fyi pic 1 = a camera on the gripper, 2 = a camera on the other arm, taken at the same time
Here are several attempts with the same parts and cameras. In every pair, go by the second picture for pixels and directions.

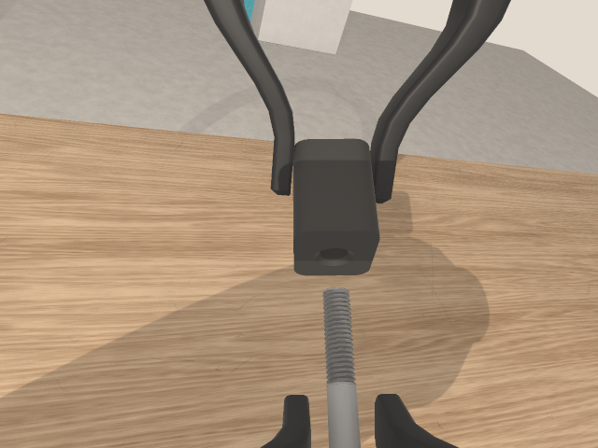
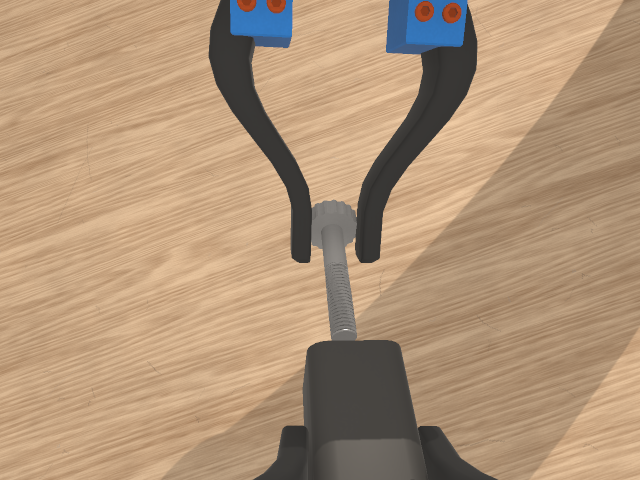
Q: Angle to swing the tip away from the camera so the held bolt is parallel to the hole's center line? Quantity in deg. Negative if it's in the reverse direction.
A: 0

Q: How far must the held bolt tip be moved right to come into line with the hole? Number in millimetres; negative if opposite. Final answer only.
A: 0.0

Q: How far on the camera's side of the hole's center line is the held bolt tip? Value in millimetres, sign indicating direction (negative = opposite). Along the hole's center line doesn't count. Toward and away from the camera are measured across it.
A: 0.0

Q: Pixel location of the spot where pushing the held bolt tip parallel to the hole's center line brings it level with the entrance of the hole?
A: [348, 373]

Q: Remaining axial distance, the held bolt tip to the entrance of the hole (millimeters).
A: 11.2 mm

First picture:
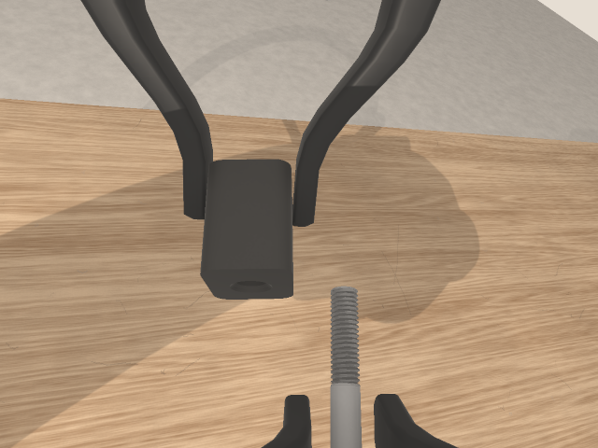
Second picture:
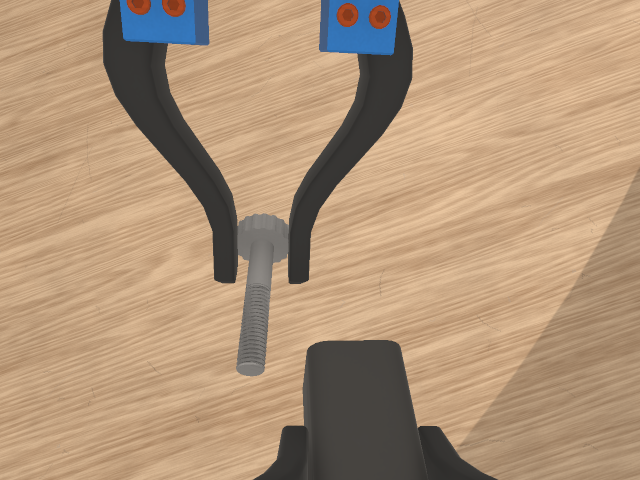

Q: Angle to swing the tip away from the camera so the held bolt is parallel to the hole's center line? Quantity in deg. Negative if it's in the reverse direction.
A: -3

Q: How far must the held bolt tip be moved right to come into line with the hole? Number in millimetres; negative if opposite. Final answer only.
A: 26.8

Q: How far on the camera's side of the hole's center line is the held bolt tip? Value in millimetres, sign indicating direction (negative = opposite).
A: 1.7

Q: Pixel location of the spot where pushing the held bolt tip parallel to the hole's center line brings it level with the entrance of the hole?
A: [250, 375]

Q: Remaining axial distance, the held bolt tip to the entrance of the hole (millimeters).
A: 1.4 mm
